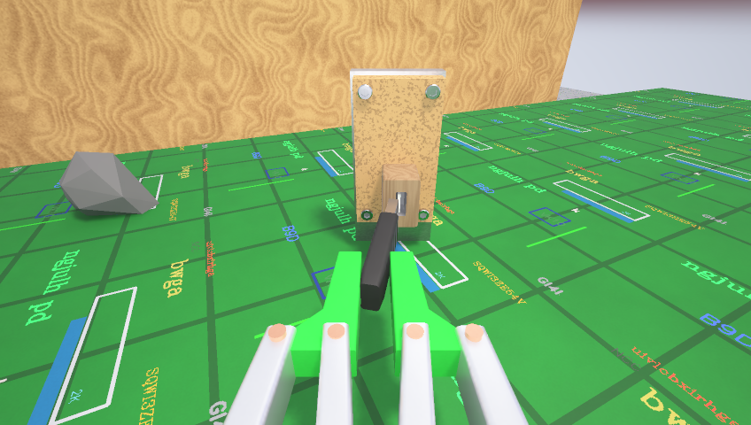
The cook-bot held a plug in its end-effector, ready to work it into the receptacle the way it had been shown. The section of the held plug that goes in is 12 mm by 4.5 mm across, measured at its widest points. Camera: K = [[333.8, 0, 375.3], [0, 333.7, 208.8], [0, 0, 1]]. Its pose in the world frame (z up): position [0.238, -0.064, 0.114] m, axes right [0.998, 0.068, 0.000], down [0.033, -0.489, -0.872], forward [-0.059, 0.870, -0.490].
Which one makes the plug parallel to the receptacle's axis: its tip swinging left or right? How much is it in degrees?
Left, 12.1 degrees
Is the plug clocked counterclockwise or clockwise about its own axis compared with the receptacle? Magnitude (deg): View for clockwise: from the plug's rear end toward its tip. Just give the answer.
0.0 degrees
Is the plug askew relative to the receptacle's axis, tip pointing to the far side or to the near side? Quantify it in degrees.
Near side, 4.9 degrees
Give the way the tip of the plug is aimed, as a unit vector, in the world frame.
[0.13, 0.99, 0.11]
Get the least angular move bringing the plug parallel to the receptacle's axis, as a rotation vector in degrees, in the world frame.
[-6, 0, 11]
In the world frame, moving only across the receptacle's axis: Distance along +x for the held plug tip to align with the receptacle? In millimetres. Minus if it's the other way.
3.6
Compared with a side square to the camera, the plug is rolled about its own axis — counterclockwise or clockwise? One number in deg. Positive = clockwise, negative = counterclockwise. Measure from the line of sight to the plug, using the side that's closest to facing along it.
-11.1
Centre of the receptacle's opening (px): (400, 204)
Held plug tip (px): (393, 209)
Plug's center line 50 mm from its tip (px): (370, 296)
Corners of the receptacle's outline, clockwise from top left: (395, 192), (406, 192), (405, 216), (395, 216)
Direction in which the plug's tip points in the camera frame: [0.20, -0.57, 0.80]
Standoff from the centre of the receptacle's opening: 4.0 mm
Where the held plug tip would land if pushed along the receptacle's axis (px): (393, 205)
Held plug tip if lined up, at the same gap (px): (401, 208)
